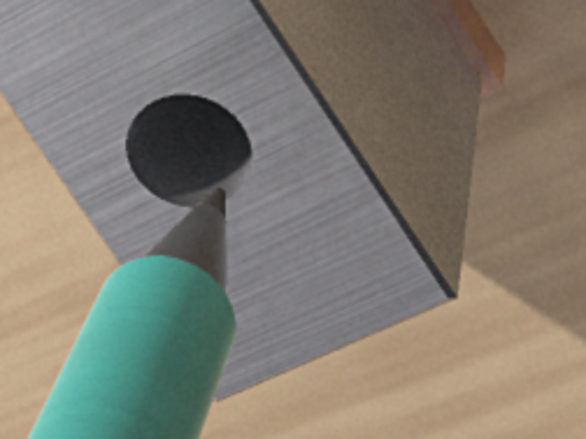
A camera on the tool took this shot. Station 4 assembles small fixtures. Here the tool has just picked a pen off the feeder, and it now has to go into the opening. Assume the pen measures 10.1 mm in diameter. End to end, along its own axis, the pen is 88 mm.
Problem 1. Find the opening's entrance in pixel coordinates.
[188, 151]

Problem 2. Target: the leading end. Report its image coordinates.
[219, 193]

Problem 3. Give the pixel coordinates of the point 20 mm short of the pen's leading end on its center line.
[167, 313]

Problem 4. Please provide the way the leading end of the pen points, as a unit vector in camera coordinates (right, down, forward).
[0.31, -0.34, 0.89]

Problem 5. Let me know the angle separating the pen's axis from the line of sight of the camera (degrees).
28°

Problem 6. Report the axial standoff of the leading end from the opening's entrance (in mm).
12 mm

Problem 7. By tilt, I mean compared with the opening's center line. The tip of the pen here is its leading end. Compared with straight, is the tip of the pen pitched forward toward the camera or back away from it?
The tip is pitched back away from the camera.

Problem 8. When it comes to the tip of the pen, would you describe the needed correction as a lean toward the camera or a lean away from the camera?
Toward

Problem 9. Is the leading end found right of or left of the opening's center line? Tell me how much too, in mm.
Right, 3 mm

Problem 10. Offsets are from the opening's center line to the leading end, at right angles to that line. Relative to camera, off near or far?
Near

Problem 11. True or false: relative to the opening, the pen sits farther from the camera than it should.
False

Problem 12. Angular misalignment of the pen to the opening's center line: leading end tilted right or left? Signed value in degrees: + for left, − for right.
-2

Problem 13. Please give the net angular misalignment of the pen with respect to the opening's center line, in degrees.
3°
